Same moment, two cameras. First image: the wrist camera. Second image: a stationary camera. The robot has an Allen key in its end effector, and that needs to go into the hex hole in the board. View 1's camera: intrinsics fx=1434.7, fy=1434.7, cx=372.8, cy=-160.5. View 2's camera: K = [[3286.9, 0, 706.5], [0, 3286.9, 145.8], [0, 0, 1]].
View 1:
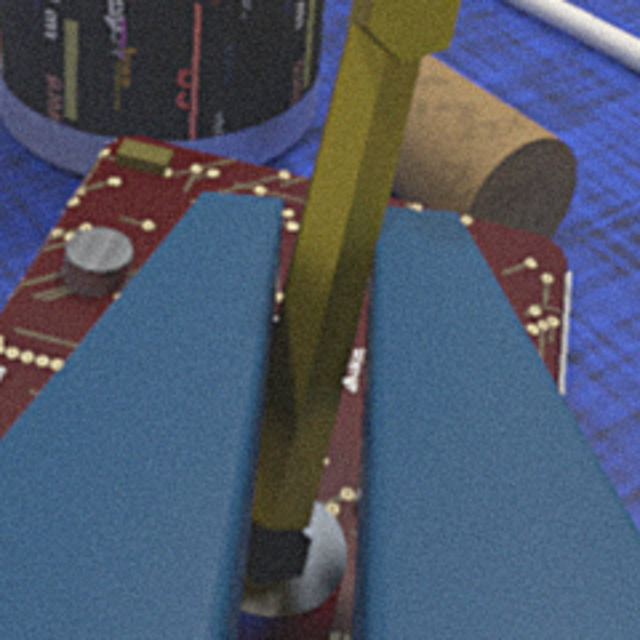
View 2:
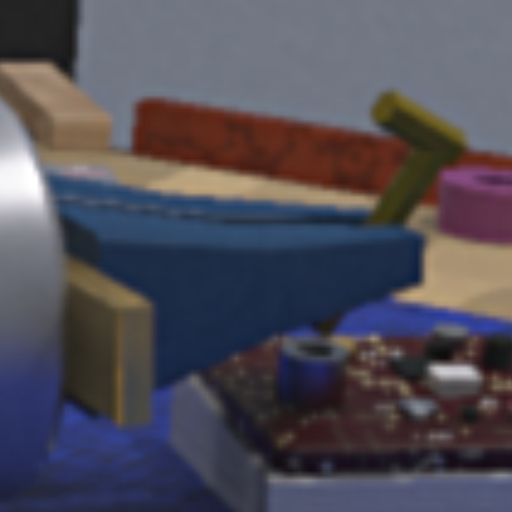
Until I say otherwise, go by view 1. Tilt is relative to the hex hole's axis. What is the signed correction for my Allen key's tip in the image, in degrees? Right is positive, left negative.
3°
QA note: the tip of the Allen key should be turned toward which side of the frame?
Right
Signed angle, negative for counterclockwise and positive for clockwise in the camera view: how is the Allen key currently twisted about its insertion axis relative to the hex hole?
-10°
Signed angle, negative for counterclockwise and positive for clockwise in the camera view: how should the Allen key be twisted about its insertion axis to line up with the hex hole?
10°
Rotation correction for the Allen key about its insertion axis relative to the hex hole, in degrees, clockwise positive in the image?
+10
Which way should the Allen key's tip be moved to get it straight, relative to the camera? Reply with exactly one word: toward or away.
away
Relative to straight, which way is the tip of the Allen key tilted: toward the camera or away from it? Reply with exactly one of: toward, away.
toward
